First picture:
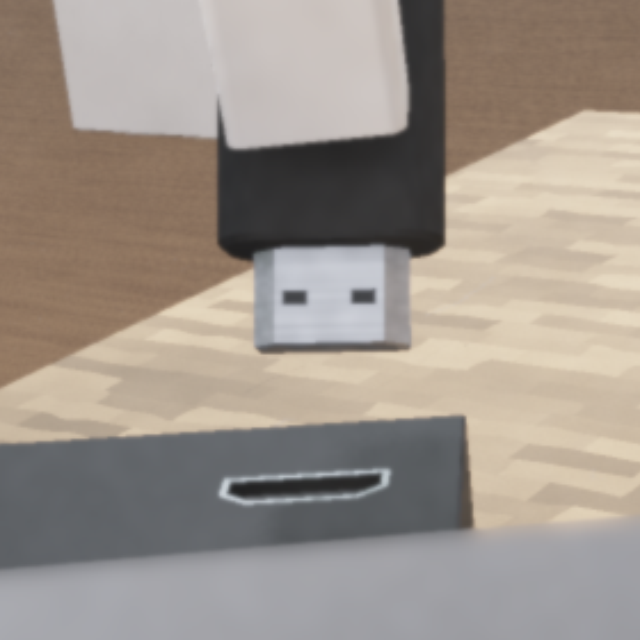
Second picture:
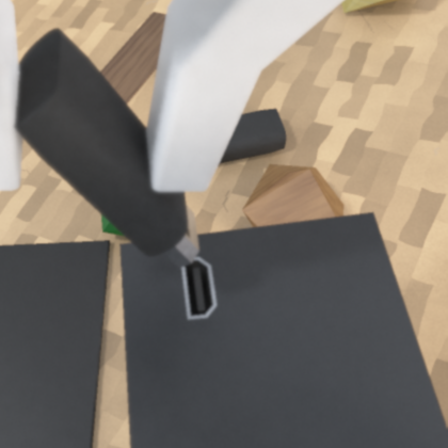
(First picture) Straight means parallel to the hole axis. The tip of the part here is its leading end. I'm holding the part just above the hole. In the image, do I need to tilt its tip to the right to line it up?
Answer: Yes
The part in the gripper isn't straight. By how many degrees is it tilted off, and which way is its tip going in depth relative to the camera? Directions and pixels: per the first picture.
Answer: 28°, tip toward the camera
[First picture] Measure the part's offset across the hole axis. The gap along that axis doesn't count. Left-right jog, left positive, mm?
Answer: 3.9 mm
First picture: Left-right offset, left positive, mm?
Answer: -3.9 mm
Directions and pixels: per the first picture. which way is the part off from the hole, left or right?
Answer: right
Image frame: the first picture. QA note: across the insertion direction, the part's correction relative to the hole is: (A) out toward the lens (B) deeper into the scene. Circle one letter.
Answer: A
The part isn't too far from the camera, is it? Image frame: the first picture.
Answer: Yes, it is.
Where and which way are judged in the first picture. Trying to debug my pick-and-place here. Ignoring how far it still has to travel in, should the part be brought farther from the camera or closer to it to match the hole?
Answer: Closer
